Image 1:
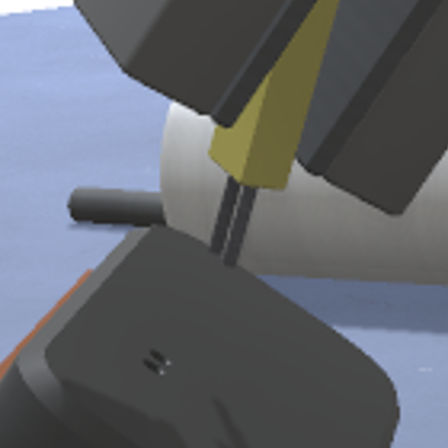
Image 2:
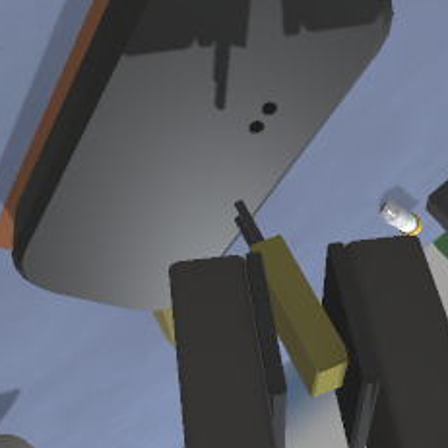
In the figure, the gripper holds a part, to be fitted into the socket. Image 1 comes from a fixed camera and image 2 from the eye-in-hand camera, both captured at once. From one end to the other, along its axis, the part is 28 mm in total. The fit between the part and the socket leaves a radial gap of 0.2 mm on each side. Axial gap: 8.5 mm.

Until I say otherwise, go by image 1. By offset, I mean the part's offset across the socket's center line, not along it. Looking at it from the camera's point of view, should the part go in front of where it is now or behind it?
front
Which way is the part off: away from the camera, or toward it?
away
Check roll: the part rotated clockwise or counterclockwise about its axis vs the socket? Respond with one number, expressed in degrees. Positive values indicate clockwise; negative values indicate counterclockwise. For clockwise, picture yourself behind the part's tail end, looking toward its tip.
-31
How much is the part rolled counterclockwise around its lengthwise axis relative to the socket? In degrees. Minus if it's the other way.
31
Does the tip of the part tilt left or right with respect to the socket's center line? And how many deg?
Right, 18°
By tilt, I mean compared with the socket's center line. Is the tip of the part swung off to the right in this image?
Yes.
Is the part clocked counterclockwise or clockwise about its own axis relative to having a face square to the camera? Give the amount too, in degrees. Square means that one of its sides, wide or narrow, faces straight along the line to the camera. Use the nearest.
Can't tell exactly from this view: somewhere between 19° counterclockwise and 47° counterclockwise. I'd look again from closer, or from another side.
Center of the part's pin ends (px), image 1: (221, 258)
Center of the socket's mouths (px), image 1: (156, 362)
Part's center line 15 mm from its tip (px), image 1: (265, 101)
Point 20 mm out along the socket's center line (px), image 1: (281, 177)
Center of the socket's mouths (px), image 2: (262, 118)
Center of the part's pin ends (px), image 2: (238, 210)
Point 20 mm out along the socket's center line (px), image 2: (288, 224)
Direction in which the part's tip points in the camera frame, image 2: [-0.39, -0.78, 0.49]
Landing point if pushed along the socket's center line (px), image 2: (230, 168)
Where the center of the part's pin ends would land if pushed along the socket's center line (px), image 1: (170, 333)
